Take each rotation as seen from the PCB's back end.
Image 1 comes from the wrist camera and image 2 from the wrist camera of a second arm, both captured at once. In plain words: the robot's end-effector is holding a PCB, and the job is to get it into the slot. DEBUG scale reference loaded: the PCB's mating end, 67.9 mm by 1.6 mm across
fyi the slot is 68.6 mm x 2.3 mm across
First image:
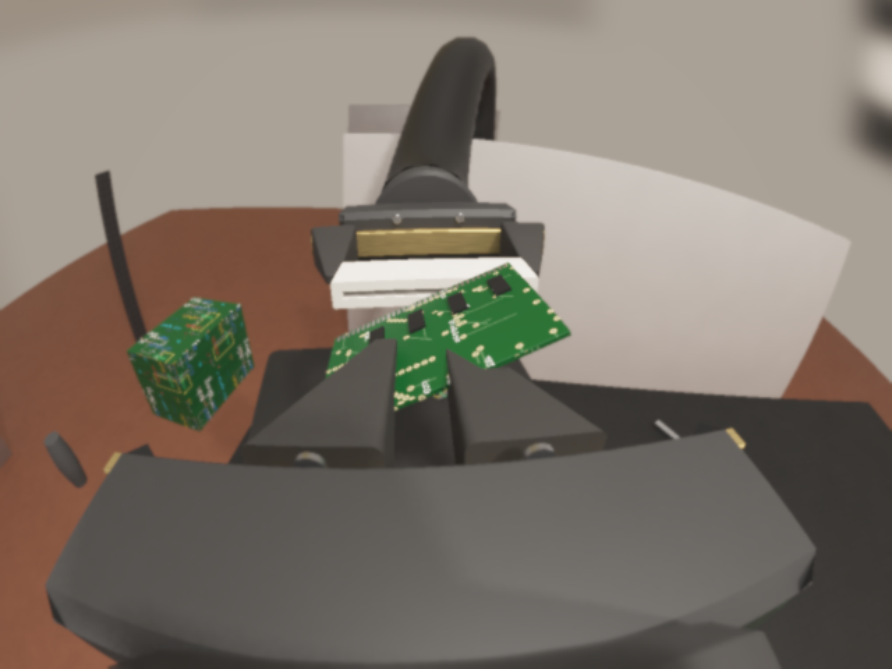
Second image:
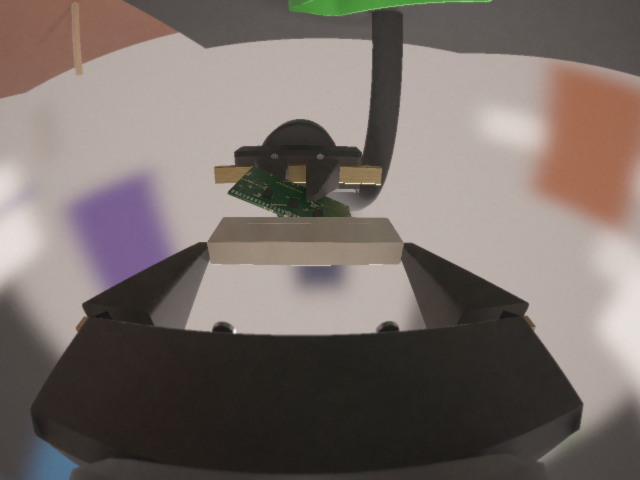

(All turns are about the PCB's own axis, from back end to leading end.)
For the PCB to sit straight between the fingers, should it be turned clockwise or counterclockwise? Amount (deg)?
clockwise, 23°
